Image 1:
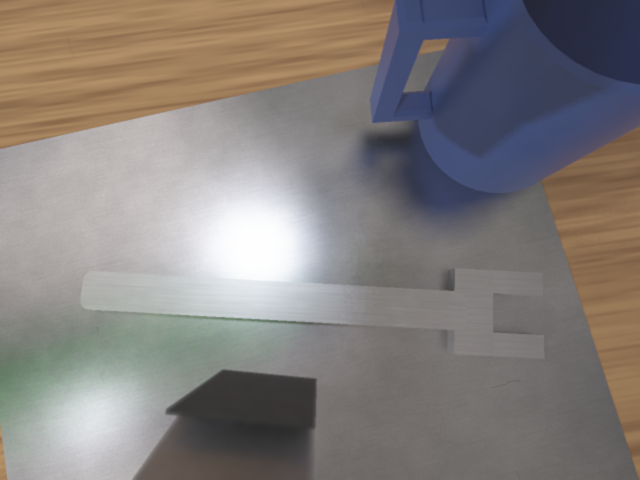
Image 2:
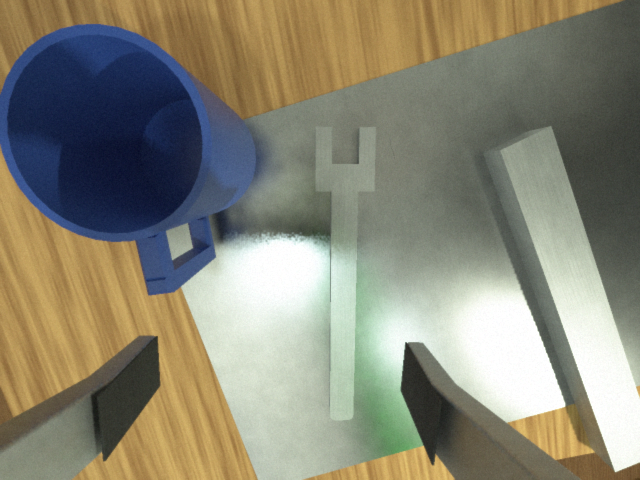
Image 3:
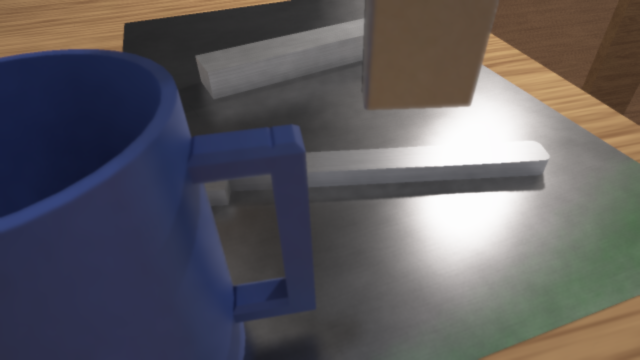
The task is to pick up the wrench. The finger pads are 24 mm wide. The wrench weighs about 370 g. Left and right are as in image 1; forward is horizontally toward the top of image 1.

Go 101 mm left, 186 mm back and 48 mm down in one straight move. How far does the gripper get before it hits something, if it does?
All the way
